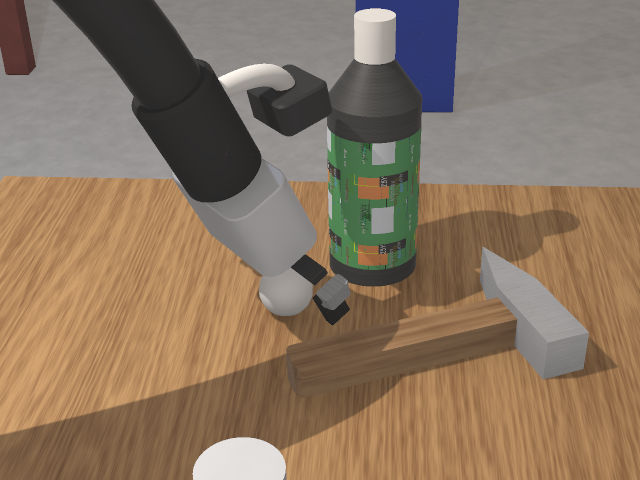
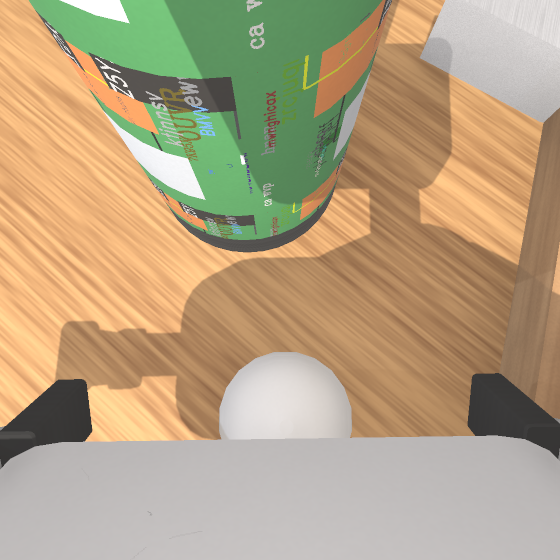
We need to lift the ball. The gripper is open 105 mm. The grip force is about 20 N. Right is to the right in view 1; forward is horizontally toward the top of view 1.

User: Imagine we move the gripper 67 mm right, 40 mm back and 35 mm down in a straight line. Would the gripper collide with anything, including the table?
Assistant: Yes
